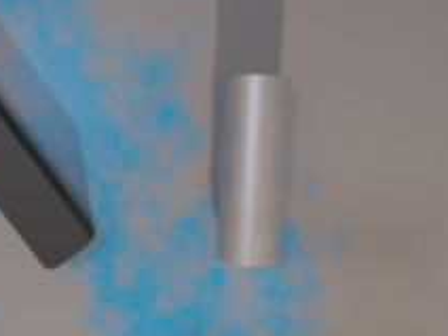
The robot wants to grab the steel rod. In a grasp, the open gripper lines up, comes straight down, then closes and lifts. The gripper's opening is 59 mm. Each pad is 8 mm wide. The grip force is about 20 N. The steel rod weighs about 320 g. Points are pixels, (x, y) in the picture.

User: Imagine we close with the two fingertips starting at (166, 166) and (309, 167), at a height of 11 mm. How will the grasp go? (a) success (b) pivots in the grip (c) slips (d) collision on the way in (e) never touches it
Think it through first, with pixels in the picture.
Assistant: Way in: clear.
The fingers overlap it by 15 mm from their tips.
Width at the pads: 26 mm
Once gripped, the pads press on it head-on.
Weight: about 320 g
Center of mass: (253, 171), 2 mm horizontally from the middle of where it's gripped
The pads can hold that.
Answer: a
